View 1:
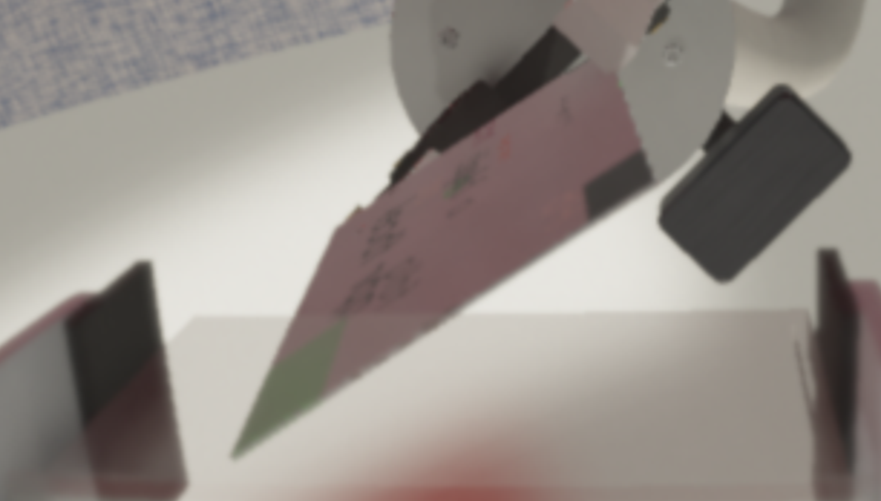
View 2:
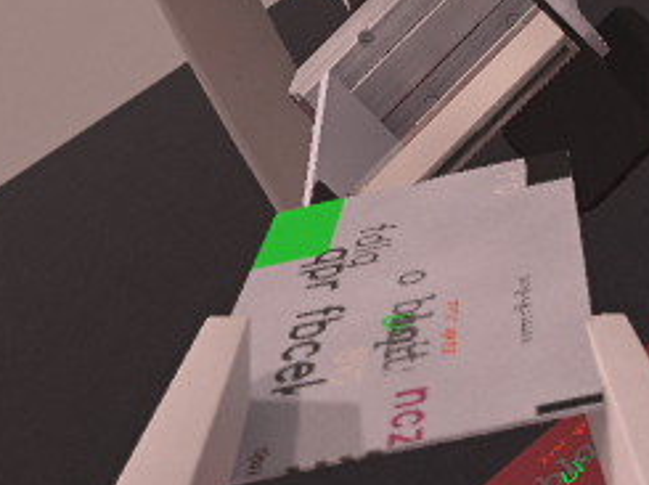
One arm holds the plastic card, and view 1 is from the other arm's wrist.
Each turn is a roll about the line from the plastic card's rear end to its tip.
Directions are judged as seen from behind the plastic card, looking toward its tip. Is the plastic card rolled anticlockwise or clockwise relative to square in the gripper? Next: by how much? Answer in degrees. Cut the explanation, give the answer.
anticlockwise, 14°
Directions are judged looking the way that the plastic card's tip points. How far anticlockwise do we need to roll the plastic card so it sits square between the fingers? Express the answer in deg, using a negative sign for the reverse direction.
-14
